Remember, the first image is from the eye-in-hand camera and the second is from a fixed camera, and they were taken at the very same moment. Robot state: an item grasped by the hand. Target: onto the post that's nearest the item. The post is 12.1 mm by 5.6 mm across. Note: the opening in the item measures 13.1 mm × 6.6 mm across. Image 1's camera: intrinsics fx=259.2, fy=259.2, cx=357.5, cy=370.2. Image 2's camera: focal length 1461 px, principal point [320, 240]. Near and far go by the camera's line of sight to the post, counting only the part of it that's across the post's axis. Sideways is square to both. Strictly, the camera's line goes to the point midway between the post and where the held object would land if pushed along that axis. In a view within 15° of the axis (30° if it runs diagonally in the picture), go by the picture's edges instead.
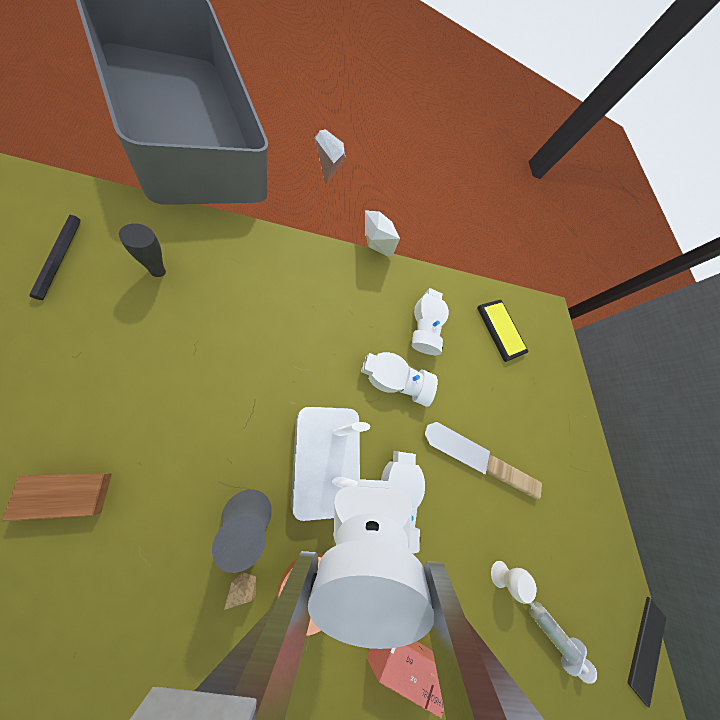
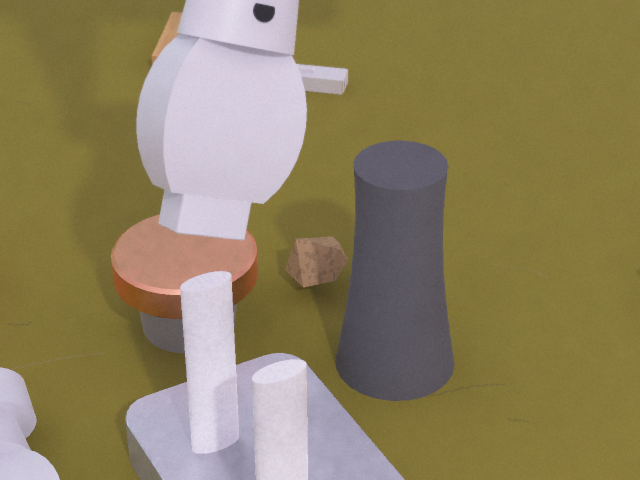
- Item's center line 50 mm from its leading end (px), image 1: [371, 557]
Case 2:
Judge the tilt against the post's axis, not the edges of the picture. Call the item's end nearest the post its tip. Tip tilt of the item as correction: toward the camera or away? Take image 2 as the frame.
As correction, the tip should be tilted 26° away from the camera.
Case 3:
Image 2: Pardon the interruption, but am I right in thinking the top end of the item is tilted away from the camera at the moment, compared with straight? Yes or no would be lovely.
Yes
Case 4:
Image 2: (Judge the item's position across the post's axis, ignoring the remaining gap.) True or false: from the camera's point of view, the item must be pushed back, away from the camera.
True
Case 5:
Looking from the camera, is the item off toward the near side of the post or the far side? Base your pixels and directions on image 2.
Near side
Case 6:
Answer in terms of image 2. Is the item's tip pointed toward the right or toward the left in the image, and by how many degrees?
Toward the left, 14°
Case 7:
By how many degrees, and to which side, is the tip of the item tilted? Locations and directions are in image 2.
14° to the left
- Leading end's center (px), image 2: [201, 232]
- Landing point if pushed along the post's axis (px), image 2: [204, 286]
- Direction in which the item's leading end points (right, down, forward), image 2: [-0.19, 0.97, 0.13]
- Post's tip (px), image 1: [362, 489]
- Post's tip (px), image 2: [205, 281]
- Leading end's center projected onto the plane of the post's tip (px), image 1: [363, 486]
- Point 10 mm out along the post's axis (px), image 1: [368, 491]
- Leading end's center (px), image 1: [373, 489]
